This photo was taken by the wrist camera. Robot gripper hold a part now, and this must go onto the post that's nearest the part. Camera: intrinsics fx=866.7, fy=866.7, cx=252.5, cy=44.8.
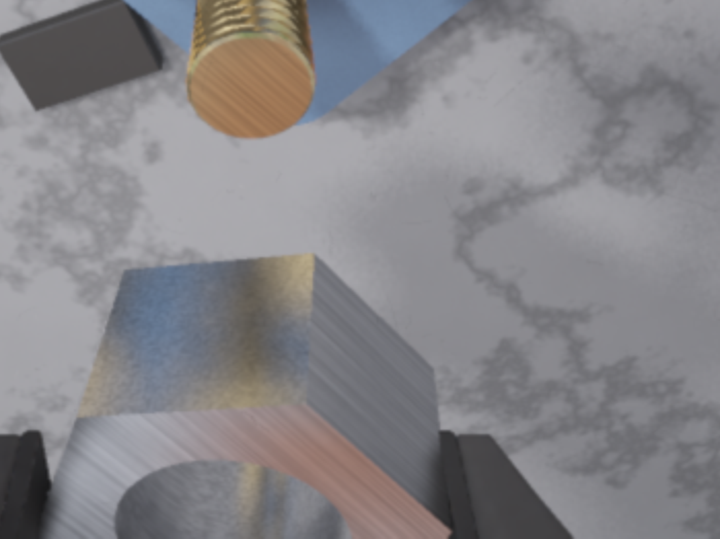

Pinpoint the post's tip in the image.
[251, 89]

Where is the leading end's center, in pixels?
[251, 378]

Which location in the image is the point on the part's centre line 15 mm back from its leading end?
[237, 490]

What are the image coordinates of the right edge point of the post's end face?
[311, 90]

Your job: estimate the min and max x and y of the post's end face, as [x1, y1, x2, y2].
[190, 37, 311, 138]

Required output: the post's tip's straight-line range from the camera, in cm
15.6 cm

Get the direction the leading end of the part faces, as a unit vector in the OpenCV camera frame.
[0.10, -0.47, 0.88]

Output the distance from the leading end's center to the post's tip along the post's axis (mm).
58.8 mm

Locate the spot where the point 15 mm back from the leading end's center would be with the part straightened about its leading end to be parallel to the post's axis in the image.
[251, 493]

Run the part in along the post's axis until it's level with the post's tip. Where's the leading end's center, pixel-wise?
[252, 107]

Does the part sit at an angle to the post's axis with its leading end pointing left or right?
Right

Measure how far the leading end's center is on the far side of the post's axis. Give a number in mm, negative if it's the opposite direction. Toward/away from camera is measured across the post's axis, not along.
3.7

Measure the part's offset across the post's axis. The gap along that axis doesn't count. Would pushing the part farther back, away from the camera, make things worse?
Yes

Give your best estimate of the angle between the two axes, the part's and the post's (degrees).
6°
